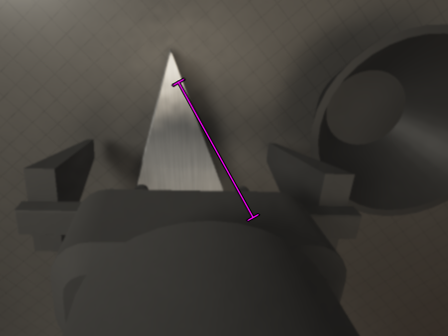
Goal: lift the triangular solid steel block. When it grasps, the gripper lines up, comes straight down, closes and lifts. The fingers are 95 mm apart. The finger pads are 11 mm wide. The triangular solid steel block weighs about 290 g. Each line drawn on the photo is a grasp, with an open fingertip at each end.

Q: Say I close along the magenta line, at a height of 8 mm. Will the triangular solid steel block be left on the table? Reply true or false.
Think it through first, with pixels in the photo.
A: Open fingertips: [178, 82] and [253, 217]
Way in: a finger hits the triangular solid steel block at [181, 80].
Answer: true
